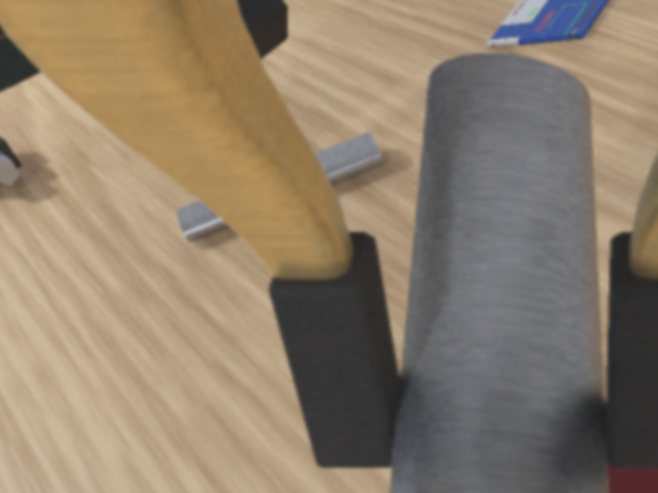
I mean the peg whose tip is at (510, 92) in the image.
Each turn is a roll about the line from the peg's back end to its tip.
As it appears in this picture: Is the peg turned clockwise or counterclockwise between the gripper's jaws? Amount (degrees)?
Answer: Clockwise, 9.0°

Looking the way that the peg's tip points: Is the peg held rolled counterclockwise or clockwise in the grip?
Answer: Clockwise

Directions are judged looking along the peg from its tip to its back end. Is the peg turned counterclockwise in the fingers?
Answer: Yes
